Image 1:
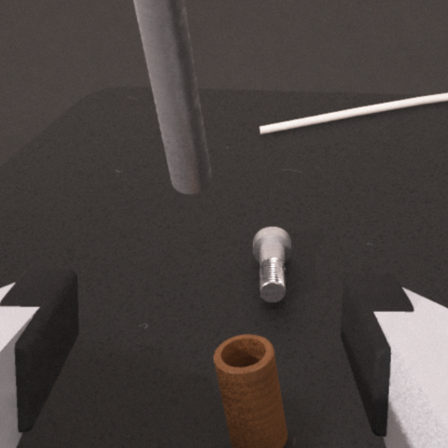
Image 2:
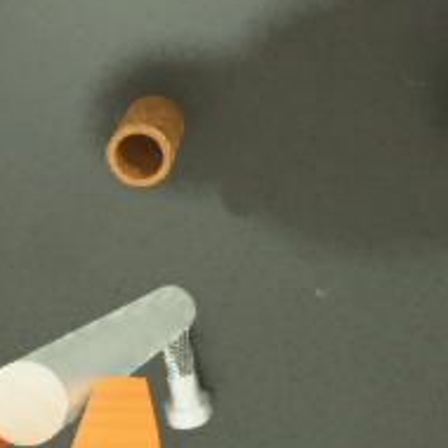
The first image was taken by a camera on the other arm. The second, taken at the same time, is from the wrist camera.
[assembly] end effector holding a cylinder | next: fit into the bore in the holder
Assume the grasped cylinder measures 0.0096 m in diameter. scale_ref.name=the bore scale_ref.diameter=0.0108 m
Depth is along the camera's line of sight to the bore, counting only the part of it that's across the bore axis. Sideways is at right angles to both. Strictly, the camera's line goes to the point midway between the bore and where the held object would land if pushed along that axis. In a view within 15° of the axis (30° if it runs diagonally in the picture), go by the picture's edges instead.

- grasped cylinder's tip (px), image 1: x=191, y=178
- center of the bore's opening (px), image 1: x=243, y=352
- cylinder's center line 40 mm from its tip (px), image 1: x=167, y=45
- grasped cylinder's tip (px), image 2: x=170, y=310
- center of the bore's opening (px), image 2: x=139, y=156
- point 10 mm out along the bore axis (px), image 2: x=132, y=170
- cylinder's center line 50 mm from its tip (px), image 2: x=90, y=362
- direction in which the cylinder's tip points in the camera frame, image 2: [0.06, -0.04, 1.00]
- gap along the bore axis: 0.0368 m
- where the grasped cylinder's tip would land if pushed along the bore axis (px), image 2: x=188, y=238
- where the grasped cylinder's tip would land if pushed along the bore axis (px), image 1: x=216, y=303
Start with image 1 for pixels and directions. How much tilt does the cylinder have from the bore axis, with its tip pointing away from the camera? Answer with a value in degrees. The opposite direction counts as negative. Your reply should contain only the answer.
19
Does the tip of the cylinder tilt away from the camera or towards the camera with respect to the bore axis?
away
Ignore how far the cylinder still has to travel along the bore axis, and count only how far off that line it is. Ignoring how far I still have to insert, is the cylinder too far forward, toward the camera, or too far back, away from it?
It's too far back.
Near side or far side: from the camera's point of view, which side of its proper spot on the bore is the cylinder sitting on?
Far side
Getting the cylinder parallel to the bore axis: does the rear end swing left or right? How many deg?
left, 1°
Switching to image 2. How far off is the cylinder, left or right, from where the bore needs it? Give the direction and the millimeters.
16.3 mm right
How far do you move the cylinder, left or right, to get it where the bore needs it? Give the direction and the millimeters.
16.3 mm left
